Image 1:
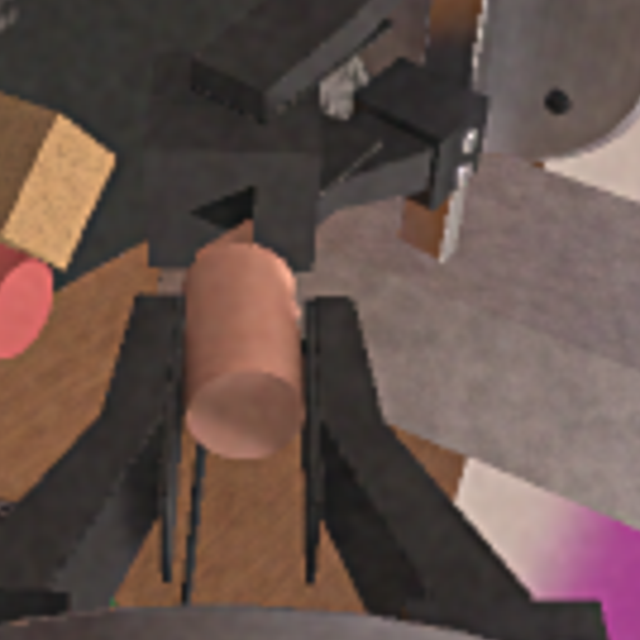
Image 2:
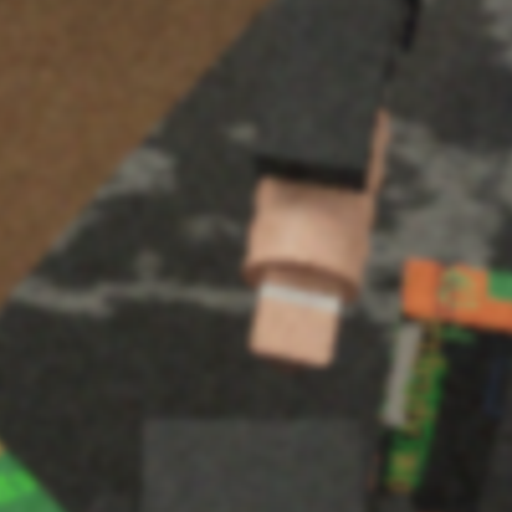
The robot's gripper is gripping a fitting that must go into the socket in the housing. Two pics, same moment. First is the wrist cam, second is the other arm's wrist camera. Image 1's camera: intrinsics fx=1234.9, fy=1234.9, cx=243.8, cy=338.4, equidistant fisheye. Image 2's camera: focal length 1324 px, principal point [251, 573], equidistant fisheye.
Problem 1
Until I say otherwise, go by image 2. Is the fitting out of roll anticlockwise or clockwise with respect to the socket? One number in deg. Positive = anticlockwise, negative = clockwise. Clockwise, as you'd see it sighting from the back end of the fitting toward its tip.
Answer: 6
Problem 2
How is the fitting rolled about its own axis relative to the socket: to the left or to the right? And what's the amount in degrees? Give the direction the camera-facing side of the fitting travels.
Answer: right, 6°
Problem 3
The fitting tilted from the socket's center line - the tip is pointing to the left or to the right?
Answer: left
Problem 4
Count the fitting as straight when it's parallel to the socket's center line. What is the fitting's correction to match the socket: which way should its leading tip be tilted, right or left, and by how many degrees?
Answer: Right, 11 degrees
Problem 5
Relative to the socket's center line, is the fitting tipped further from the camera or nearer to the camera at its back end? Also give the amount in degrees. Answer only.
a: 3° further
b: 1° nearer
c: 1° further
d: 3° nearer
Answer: d
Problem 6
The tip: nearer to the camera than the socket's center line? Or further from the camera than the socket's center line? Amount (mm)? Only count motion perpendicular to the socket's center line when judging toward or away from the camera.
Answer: nearer, 0.7 mm
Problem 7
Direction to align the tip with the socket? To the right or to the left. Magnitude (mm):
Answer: left, 3.9 mm
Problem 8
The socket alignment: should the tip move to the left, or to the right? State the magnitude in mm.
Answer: left, 3.9 mm
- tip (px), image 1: [235, 247]
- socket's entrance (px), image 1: [231, 213]
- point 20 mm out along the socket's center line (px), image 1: [227, 320]
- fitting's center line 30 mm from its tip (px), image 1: [244, 397]
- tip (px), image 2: [286, 362]
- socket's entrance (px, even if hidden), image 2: [251, 455]
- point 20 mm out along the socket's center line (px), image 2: [251, 291]
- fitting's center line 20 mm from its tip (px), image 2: [316, 205]
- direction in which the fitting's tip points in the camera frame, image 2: [-0.18, 0.97, -0.15]
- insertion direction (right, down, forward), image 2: [0.00, 0.98, -0.22]
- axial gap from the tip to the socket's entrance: 10.8 mm
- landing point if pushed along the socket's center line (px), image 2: [287, 453]
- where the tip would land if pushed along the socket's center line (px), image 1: [237, 192]
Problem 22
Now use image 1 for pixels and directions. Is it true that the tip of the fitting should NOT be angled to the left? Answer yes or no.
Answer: yes
